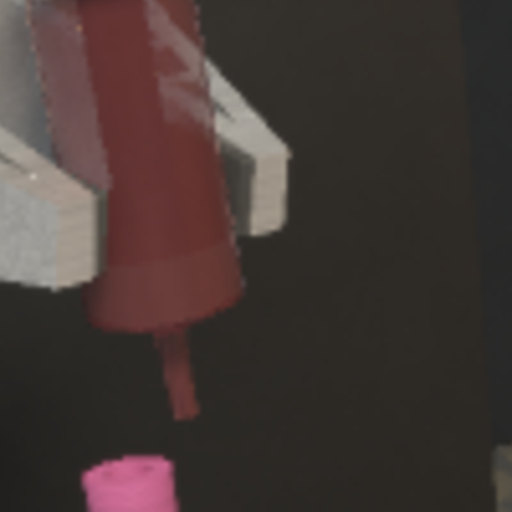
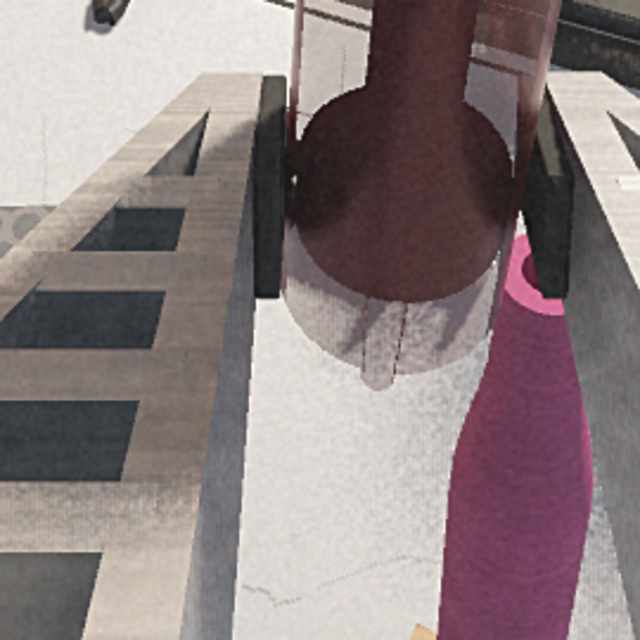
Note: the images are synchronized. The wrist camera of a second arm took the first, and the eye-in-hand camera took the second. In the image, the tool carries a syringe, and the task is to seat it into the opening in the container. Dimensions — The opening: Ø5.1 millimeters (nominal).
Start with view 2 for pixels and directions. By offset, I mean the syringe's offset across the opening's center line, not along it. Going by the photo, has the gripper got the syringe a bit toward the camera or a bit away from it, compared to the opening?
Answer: A bit toward the camera, 14 mm.
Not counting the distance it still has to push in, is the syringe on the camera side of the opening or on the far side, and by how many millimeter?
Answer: On the camera side, 14 mm.
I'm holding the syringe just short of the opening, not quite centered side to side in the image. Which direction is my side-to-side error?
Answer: Leftward.
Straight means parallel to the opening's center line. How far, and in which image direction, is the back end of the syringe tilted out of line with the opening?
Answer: 3° to the right
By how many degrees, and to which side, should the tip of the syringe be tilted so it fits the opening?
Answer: 3° to the right
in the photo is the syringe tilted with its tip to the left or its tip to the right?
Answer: left
